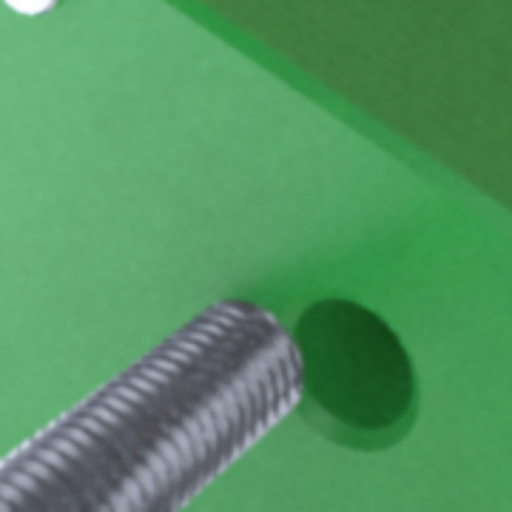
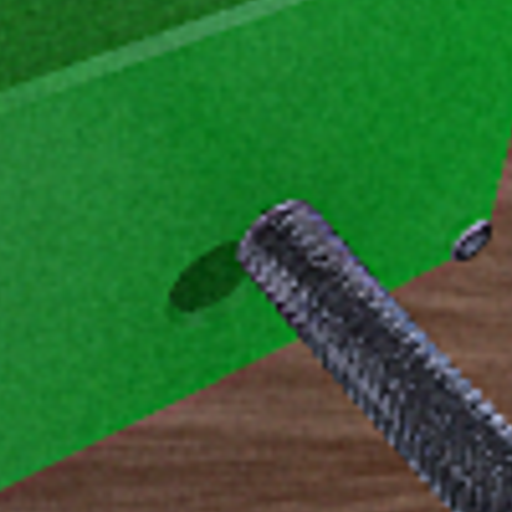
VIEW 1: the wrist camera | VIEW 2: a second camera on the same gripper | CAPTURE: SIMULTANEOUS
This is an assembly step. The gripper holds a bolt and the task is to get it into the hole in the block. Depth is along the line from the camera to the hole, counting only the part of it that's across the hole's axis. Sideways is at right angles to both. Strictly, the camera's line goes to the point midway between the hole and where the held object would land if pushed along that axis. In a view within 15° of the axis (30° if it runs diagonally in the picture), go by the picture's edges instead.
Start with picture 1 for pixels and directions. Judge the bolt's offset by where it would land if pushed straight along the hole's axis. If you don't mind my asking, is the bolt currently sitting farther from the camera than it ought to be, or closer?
farther
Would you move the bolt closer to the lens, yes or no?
Yes
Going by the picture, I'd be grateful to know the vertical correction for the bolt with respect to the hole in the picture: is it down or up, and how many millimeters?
Down, 5.0 mm
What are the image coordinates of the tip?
[251, 356]
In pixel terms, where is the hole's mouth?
[343, 370]
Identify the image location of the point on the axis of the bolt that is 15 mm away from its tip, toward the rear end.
[142, 445]
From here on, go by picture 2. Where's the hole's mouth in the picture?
[217, 284]
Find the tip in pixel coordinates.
[275, 232]
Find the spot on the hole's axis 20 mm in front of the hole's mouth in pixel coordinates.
[332, 426]
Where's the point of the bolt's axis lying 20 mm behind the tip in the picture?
[393, 372]
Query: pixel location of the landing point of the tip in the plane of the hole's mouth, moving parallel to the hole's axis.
[274, 231]
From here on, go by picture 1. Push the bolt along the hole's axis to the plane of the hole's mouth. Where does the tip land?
[252, 355]
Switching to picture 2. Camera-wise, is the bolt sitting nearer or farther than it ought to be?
nearer
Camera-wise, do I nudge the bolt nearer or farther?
farther
